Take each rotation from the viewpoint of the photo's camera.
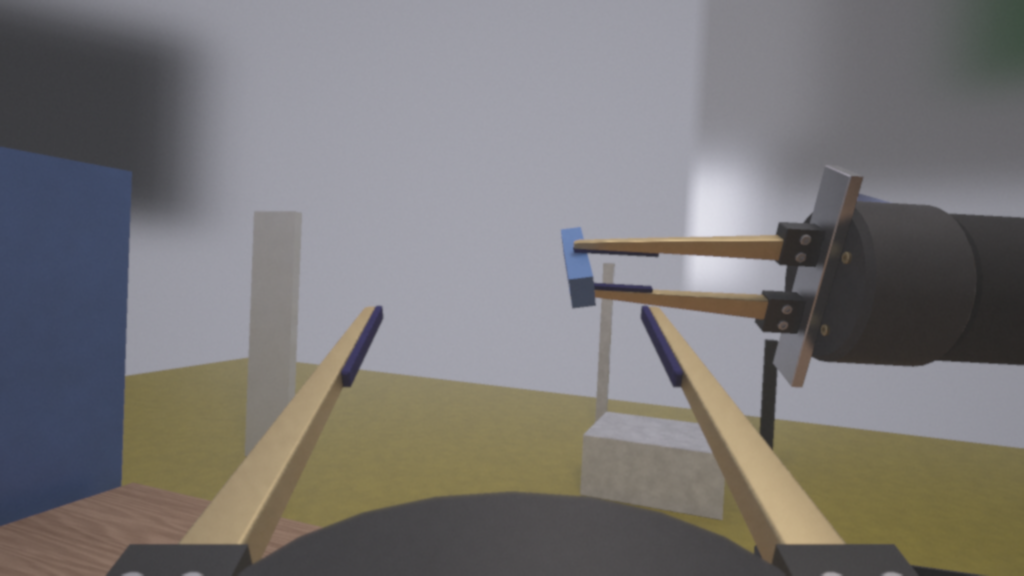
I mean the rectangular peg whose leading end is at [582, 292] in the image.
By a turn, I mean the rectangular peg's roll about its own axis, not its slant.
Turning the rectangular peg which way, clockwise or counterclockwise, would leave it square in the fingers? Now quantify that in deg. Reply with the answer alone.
Clockwise, 11 degrees
